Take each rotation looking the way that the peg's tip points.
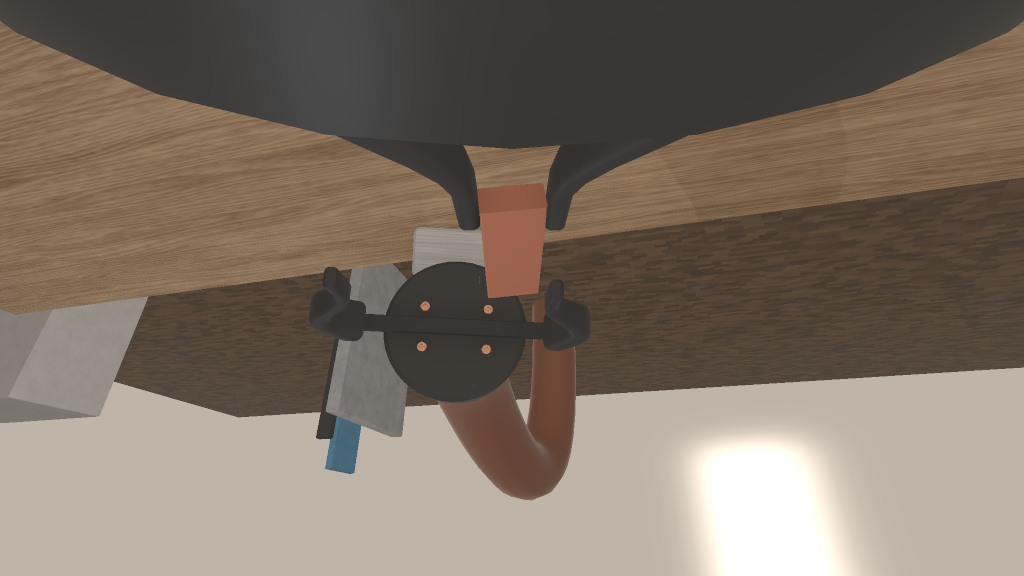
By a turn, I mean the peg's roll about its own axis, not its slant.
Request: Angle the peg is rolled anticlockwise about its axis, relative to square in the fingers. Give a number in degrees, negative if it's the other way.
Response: 7
